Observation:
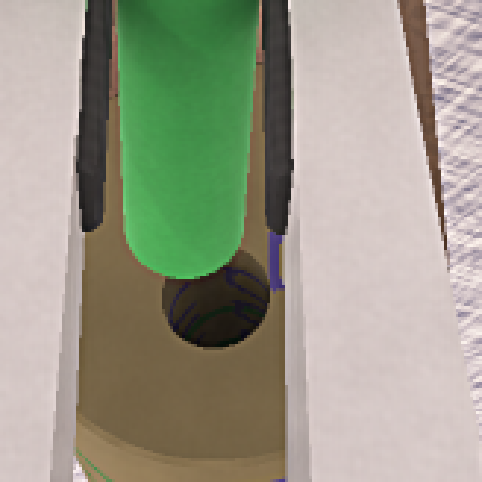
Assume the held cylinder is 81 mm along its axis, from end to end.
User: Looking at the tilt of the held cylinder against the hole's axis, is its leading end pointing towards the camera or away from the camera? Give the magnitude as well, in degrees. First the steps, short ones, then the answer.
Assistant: If it were straight, the held cylinder would be seen about 28° from end-on
It's seen about 26° from end-on
Its rear end leans 28 - 26 = 2° towards the camera, so its leading end points away from the camera
Answer: 2° away
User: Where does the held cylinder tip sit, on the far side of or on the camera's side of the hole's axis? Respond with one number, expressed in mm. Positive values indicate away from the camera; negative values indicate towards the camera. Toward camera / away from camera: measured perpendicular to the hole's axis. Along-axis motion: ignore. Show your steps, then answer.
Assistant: Leading end at (184, 222), hole at (215, 295)
Gap along the axis ≈ 23.9 mm
Pushed straight in, it lands at (216, 334)
Its miss has a component of 37.8 px towards the camera
Scale that way ≈ 9.46 px/mm
Offset = 37.8 / 9.46 = 4.0 mm
Answer: -4.0
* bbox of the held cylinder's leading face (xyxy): [124, 169, 243, 278]
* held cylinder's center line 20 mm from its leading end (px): (185, 108)
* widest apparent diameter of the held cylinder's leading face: 119 px
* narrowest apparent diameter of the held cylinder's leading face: 109 px
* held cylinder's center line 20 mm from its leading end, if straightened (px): (150, 107)
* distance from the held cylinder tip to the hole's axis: 4.1 mm
